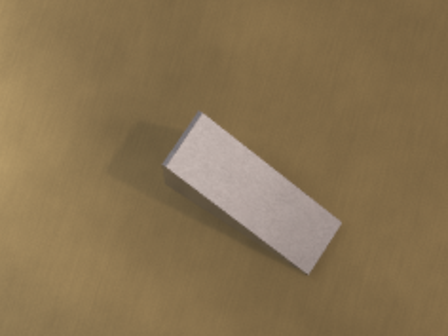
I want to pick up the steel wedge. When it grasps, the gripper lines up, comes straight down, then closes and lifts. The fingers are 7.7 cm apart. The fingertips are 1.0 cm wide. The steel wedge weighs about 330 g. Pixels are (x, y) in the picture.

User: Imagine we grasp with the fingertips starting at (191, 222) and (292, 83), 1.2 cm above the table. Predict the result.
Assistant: It's held firmly, and lifts cleanly.
